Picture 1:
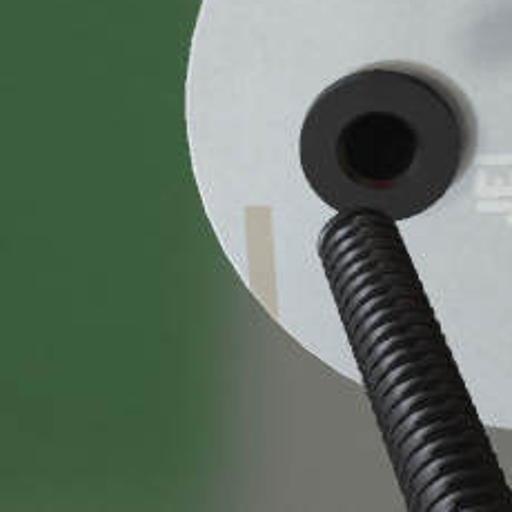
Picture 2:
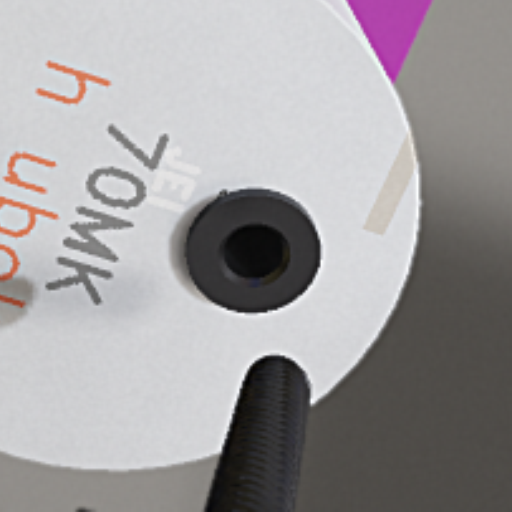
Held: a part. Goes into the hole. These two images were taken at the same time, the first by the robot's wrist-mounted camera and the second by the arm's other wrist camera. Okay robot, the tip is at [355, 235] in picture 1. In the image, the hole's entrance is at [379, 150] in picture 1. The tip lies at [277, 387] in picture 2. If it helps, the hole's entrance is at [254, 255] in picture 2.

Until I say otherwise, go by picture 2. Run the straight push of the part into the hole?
Not yet. Swing the part's rear end 9° right and 20° farther from the camera, pivoting on its tip. Shift the part 2.8 mm closer to the camera. Then push it straight in.
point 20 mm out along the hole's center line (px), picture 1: [369, 245]
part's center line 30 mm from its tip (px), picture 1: [456, 493]
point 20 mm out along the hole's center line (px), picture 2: [274, 352]
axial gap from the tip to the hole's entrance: 22.5 mm
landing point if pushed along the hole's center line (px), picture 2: [254, 274]
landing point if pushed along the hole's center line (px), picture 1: [369, 129]
